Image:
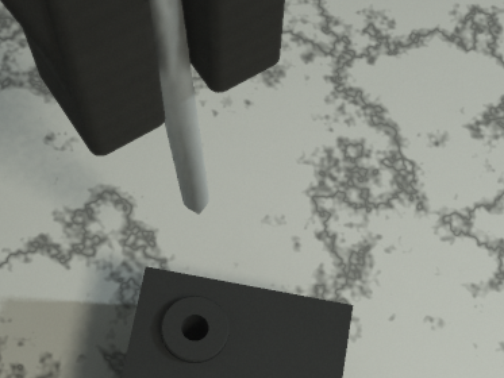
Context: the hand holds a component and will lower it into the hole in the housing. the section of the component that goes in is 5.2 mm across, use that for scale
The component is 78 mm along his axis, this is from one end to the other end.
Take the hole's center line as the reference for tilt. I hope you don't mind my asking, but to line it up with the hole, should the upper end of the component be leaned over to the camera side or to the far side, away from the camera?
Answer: Far side
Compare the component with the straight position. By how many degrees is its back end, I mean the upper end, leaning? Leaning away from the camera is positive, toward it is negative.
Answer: -3°
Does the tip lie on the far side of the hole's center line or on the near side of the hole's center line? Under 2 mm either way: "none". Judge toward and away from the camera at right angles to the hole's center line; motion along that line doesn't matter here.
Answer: Far side
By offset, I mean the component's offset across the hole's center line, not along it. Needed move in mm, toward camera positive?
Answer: 19 mm
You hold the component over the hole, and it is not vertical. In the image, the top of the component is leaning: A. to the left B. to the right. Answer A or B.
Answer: A
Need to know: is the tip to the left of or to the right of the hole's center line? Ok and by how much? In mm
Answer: 0 mm
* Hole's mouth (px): (194, 327)
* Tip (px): (198, 212)
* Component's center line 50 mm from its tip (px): (174, 83)
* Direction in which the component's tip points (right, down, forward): [0.01, 0.18, 0.98]
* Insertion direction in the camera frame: [-0.06, 0.23, 0.97]
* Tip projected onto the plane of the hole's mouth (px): (197, 247)
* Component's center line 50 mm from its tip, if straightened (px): (201, 67)
